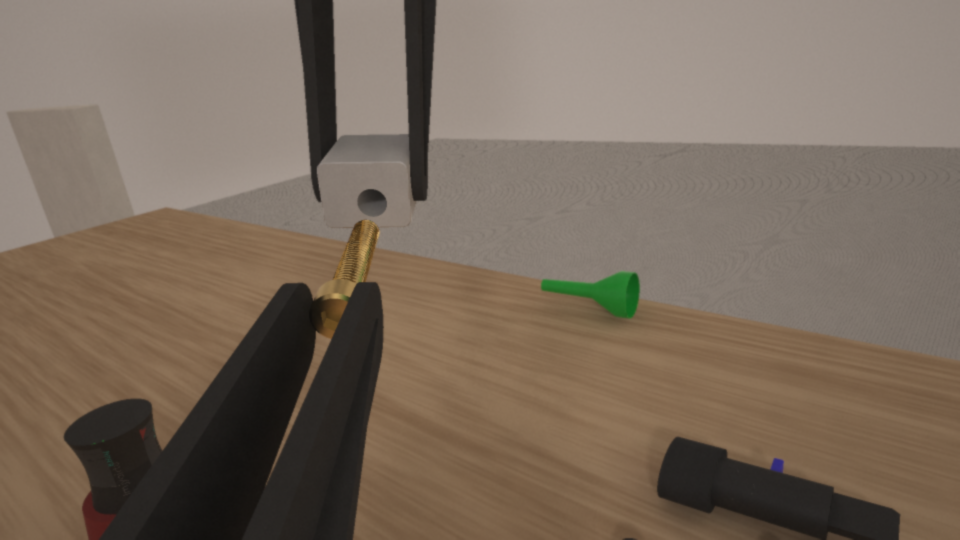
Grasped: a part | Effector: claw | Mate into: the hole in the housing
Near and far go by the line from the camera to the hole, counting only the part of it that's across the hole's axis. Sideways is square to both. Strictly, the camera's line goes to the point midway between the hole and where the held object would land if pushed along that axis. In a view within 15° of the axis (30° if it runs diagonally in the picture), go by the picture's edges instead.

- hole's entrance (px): (372, 203)
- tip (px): (366, 231)
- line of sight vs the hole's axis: 24°
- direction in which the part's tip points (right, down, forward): [-0.03, -0.46, 0.89]
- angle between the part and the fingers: 2°
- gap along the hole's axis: 10.2 mm
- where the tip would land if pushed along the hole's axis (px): (372, 217)
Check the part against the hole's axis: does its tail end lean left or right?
right
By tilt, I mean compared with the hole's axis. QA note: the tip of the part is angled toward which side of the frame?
Left
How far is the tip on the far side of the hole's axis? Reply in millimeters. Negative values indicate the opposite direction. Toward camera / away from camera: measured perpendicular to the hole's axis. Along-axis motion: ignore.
+4.6
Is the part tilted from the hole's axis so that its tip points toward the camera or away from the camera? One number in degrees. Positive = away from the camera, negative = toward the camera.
+1
